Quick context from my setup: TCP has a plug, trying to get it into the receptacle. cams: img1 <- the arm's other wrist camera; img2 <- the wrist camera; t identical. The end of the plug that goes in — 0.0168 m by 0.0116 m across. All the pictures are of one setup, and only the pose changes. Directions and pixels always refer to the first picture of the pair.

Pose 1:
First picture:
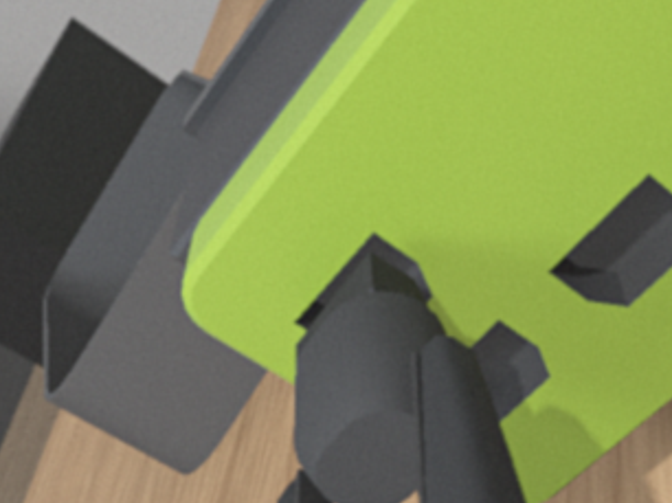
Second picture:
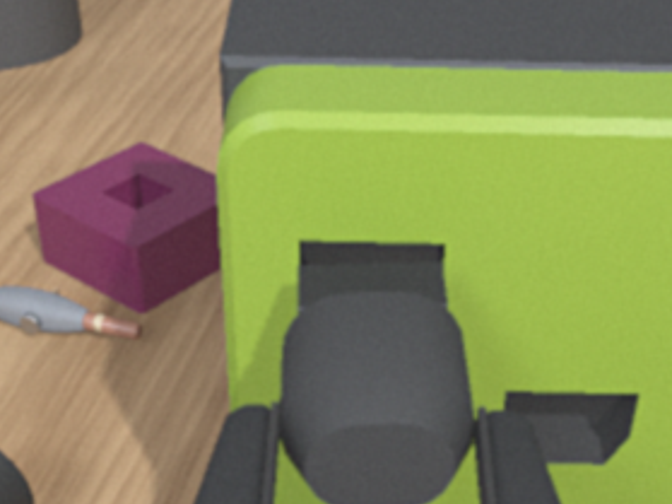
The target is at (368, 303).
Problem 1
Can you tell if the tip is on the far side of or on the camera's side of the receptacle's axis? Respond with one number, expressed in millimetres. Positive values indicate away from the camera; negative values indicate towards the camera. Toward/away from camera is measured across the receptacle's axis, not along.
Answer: 0
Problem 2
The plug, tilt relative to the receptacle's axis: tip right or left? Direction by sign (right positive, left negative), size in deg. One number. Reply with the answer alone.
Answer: -2
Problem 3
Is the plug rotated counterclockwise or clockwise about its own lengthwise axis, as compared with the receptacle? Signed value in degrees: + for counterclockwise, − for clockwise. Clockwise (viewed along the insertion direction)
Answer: +2
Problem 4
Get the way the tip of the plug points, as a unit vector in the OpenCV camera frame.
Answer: [-0.01, -0.67, 0.74]

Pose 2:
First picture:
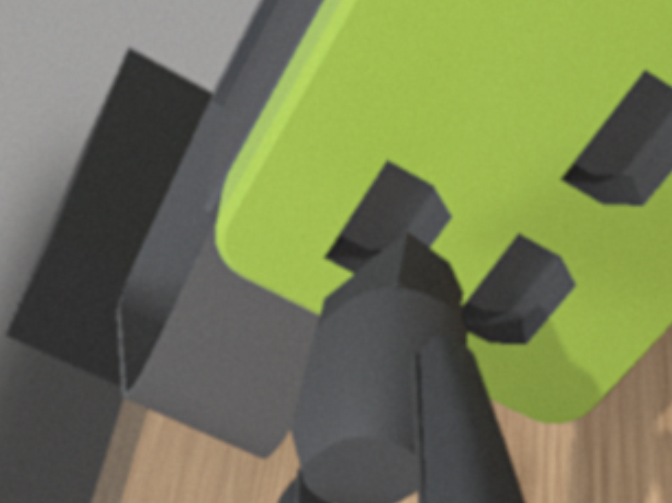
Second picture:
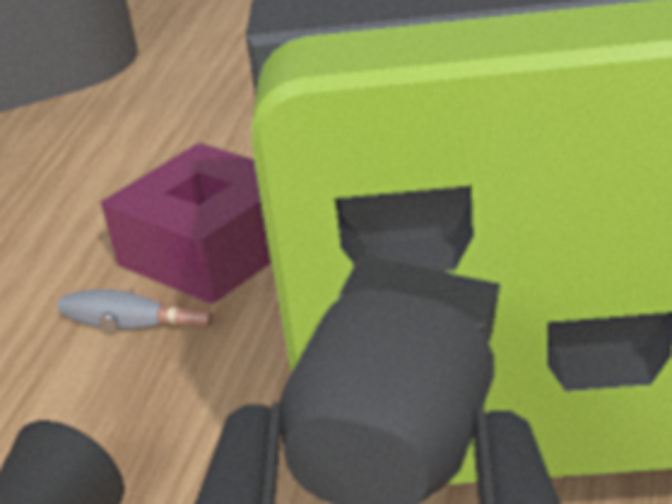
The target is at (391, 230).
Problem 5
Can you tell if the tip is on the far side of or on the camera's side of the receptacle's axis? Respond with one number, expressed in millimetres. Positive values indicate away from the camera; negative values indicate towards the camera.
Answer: -2
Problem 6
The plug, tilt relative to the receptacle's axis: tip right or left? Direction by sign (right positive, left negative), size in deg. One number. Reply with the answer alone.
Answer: +9
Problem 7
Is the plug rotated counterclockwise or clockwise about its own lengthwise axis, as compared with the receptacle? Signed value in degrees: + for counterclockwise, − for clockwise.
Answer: -9
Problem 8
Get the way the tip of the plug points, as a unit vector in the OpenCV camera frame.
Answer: [0.17, -0.82, 0.54]

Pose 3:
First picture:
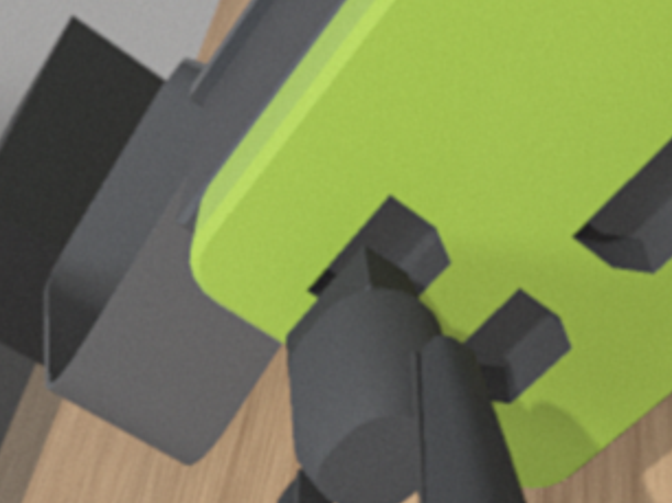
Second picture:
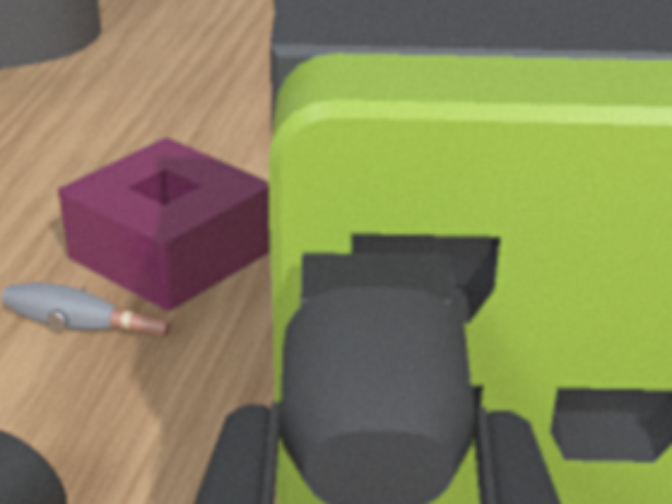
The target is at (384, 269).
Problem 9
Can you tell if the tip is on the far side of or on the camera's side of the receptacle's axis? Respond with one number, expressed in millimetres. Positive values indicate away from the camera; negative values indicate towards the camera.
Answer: +5
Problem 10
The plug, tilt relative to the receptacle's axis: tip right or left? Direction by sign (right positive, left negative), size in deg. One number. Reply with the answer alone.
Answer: -5
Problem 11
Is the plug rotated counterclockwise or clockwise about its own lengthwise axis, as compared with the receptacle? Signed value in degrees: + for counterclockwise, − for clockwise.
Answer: 0
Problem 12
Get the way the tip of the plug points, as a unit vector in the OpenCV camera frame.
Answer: [-0.07, -0.71, 0.70]

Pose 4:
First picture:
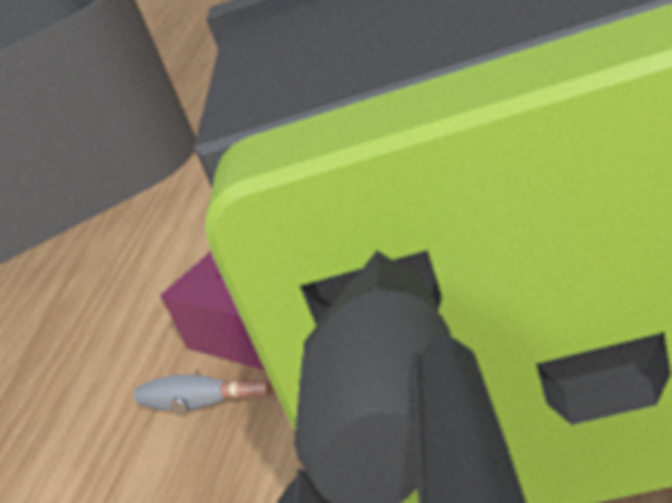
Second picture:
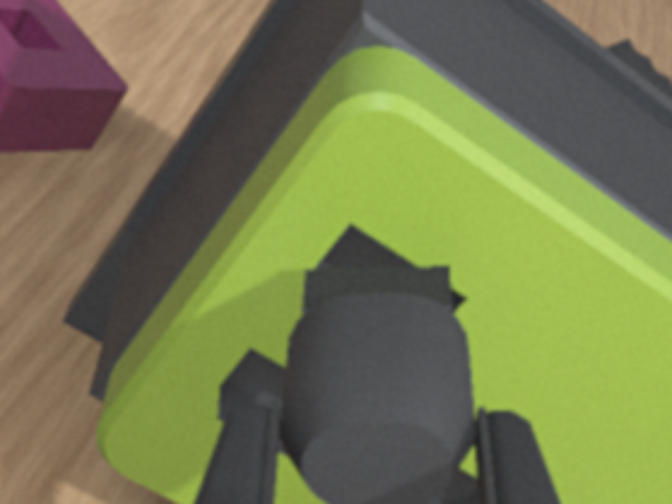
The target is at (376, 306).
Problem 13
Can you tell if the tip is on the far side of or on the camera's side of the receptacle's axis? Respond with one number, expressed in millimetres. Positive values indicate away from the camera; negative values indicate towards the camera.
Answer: 0
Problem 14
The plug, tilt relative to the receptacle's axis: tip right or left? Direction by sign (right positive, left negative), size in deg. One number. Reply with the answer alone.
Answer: 0
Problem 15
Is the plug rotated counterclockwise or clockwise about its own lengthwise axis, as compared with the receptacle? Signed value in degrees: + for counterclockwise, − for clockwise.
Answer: +38
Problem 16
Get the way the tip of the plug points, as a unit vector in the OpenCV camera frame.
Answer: [0.03, -0.68, 0.73]

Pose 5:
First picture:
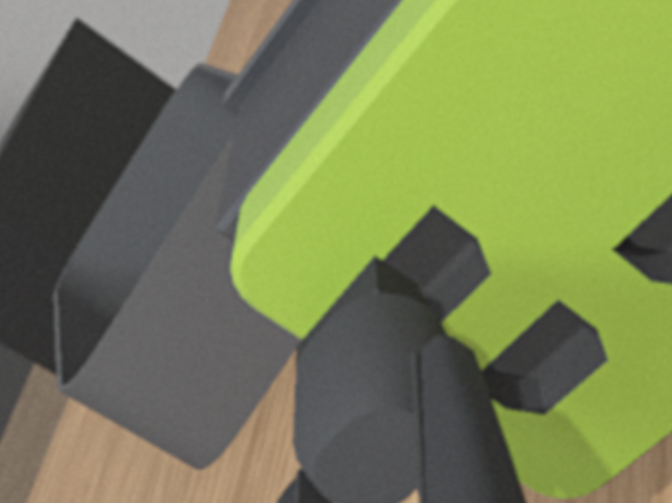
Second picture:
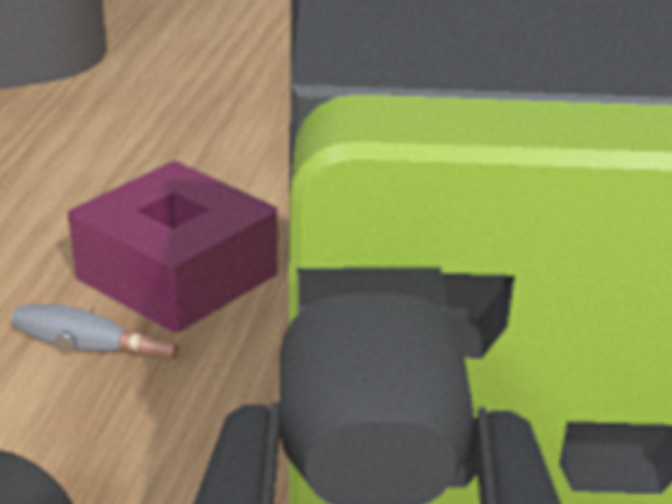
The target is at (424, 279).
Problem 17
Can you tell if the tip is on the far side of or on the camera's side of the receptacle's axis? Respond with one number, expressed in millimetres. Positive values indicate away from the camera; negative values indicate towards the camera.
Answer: +5
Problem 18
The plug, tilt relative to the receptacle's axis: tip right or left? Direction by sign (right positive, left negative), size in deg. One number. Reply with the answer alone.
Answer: -2
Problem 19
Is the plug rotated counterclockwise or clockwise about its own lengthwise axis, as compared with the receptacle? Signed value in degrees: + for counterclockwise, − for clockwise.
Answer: +1
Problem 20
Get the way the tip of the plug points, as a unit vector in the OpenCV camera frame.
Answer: [0.00, -0.65, 0.76]

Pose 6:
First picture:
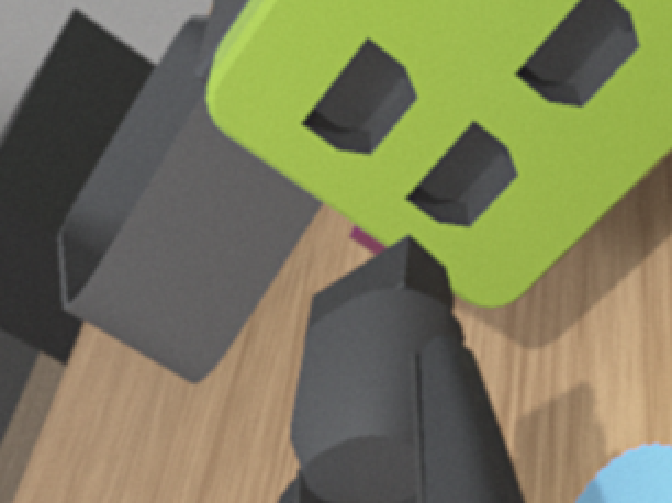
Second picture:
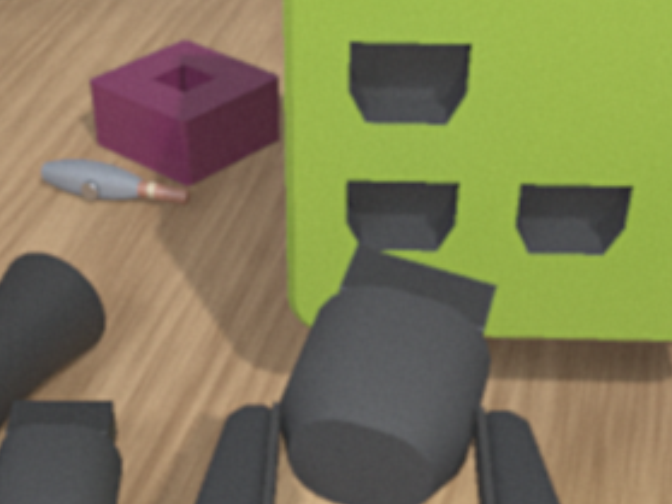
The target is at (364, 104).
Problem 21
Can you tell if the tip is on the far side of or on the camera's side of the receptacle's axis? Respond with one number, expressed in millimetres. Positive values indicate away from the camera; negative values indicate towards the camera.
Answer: +3
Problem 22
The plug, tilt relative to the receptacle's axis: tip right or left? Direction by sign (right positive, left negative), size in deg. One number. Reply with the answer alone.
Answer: +6
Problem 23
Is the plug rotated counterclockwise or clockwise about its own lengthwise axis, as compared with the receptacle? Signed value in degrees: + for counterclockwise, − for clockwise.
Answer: -9
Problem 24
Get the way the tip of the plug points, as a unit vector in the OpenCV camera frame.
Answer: [0.12, -0.81, 0.57]
